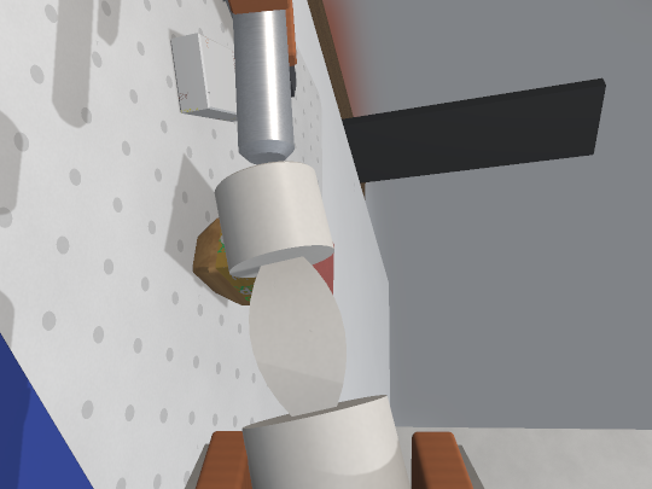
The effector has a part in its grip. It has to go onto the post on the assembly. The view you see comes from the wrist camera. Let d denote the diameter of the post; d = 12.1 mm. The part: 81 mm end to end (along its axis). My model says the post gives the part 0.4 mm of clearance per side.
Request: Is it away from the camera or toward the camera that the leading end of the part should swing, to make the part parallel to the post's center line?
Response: Toward
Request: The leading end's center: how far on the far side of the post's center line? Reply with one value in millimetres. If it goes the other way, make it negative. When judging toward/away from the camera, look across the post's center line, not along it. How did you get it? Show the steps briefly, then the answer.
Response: Leading end at [265, 183], post at [267, 159]
Gap along the axis ≈ 12.3 mm
Pushed straight on, it lands at [261, 115]
Its miss has a component of 43.3 px toward the camera
Scale that way ≈ 1.94 px/mm
Offset = 43.3 / 1.94 = 22.3 mm
=> -22.3
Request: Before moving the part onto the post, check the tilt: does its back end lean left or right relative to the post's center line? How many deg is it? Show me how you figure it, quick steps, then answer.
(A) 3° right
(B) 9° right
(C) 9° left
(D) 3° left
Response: Leading end at [265, 183]
30 mm back along its center line: [304, 362]
If it were straight, that would be at [274, 366]
The difference has a component of 29.2 px right
At about 6.45 px/mm, that's 29.2 / 6.45 = 4.5 mm
Its back end leans asin(4.5 / 30) = 9° that way, so its leading end points left
=> B
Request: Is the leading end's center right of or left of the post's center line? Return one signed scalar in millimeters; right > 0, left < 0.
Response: -0.6
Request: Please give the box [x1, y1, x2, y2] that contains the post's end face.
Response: [248, 152, 285, 165]
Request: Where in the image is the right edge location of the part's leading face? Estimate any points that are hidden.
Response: [314, 173]
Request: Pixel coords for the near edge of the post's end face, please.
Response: [266, 152]
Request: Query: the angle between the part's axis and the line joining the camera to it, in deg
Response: 69°
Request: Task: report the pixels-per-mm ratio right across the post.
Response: 4.7
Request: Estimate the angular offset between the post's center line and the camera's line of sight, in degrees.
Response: 70°
